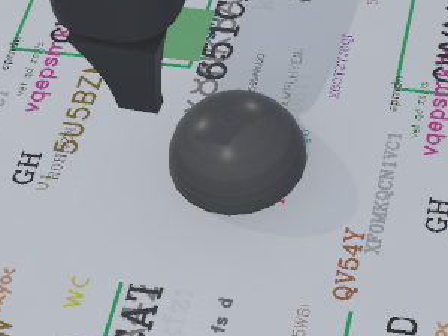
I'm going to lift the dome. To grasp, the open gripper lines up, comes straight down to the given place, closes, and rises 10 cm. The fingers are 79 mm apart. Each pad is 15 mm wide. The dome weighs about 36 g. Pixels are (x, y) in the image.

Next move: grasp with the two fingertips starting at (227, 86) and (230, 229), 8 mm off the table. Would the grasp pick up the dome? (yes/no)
yes
